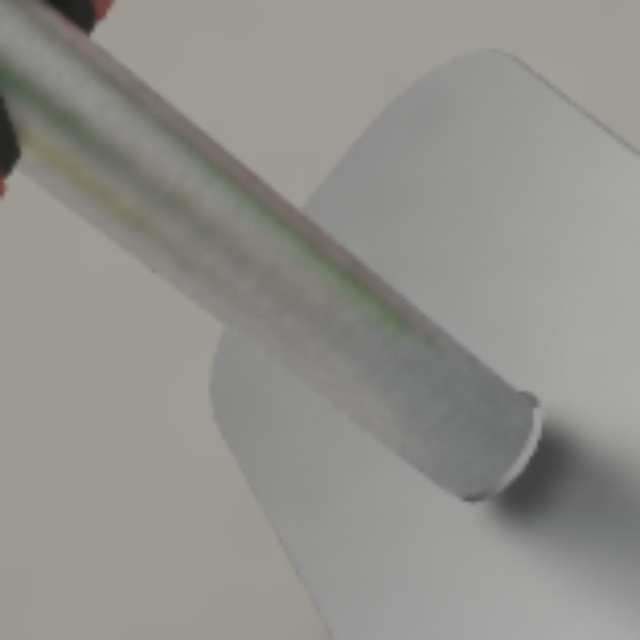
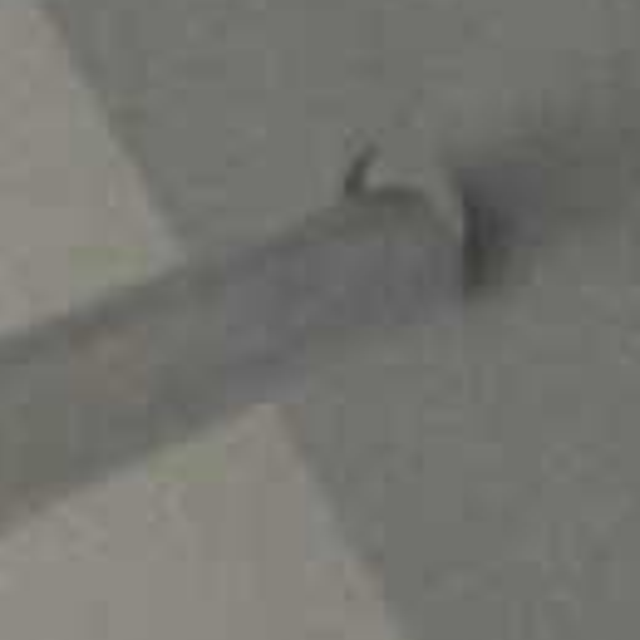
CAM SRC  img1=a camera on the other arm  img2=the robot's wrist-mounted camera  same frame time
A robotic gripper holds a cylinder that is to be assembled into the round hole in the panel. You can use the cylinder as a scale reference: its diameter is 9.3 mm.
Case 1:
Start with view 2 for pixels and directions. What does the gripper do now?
Tilt the cylinder's rear end 5° to the far side, pivoting on its tip. Move the cylinder 2.4 mm toward the top of the picture. Then slide it straight in.
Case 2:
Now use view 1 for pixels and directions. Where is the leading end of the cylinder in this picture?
(486, 444)
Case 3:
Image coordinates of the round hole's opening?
(497, 446)
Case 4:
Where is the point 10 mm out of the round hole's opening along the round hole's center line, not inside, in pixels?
(399, 382)
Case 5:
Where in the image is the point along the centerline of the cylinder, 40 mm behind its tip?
(54, 104)
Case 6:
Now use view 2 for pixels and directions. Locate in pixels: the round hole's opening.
(401, 215)
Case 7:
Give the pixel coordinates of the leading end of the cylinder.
(400, 256)
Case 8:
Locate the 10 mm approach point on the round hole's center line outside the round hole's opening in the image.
(303, 256)
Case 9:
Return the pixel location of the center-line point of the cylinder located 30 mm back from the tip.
(86, 394)
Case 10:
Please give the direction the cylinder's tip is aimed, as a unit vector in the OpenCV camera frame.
[0.65, -0.21, 0.73]
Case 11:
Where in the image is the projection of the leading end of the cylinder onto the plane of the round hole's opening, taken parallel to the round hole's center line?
(421, 246)
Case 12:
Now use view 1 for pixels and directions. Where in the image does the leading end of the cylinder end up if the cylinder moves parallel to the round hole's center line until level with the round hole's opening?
(508, 459)
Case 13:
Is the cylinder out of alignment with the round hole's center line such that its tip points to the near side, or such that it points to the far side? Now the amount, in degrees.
Far side, 1°
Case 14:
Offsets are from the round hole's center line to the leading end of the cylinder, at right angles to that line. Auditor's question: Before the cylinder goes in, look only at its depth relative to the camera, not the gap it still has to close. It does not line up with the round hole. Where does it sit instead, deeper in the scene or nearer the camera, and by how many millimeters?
Nearer the camera, 2.4 mm
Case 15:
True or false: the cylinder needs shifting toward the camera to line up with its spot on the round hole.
False
